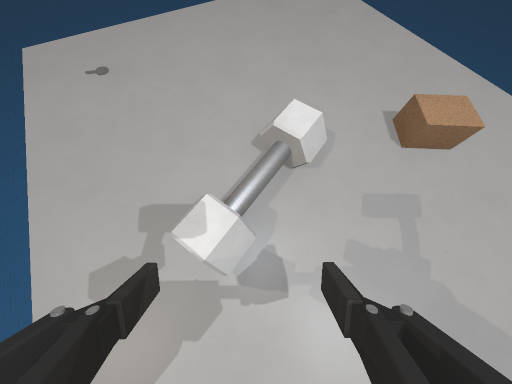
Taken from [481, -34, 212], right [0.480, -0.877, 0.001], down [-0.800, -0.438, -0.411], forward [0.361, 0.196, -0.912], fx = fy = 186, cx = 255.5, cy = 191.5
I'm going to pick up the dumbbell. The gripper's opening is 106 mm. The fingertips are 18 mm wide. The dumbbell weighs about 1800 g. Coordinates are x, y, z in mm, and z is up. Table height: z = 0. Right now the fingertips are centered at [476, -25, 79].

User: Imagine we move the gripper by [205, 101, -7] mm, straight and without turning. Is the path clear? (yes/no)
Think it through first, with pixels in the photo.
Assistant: Path of the gripper's tip: [240, 276] to [255, 66]
Height above the table: 79 mm to 72 mm
Nothing is in the way.
Answer: yes
